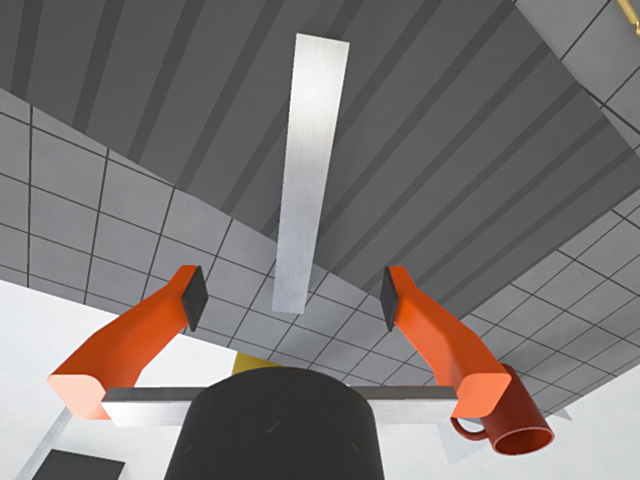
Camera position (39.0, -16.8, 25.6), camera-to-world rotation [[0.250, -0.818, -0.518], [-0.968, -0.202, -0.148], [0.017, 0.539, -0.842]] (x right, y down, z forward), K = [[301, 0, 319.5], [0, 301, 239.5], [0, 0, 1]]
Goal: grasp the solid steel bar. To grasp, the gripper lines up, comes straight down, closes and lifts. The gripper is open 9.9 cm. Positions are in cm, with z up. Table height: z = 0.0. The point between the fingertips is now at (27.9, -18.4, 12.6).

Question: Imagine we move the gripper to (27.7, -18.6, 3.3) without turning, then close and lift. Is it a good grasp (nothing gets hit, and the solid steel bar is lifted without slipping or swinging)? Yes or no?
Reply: No

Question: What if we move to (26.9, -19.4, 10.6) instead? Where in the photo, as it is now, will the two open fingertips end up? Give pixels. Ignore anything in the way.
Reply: (229, 276) and (384, 277)

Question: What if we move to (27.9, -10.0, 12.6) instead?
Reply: (38, 252) and (231, 253)

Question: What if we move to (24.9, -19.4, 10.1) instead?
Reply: (229, 294) and (373, 295)
